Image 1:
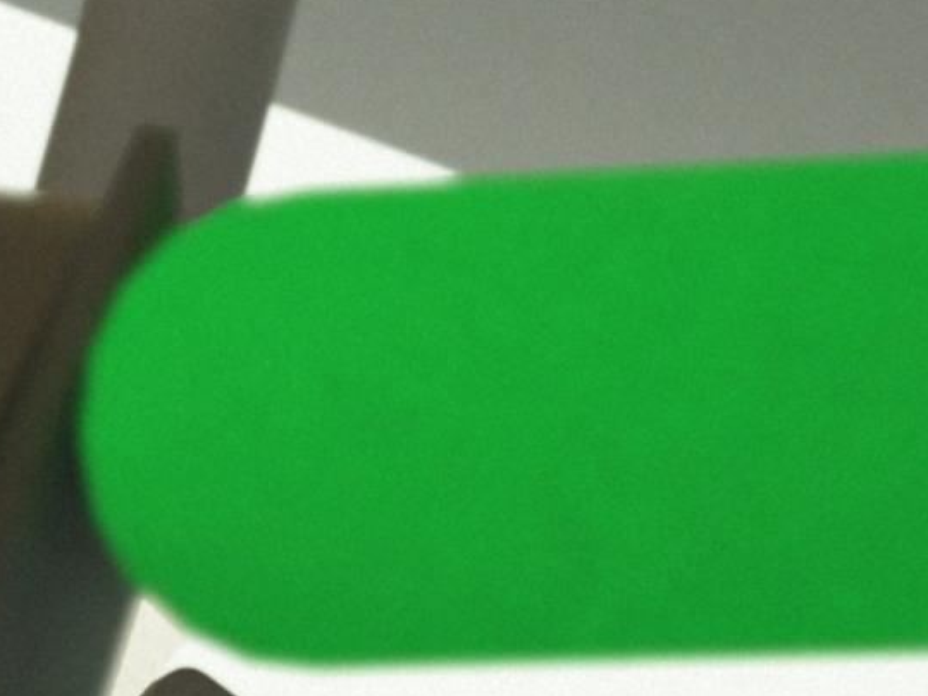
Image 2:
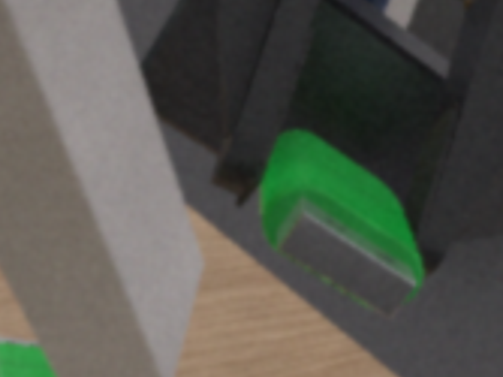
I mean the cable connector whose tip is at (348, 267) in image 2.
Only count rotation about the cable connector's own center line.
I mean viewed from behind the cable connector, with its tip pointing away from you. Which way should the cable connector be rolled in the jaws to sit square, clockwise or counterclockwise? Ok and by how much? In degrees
clockwise, 10 deg
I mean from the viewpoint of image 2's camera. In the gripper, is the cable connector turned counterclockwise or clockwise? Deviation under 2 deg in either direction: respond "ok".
clockwise
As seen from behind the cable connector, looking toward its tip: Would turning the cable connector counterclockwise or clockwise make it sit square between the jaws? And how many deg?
clockwise, 10 deg
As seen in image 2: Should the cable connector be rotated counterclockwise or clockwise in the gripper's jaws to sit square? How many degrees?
counterclockwise, 10 deg
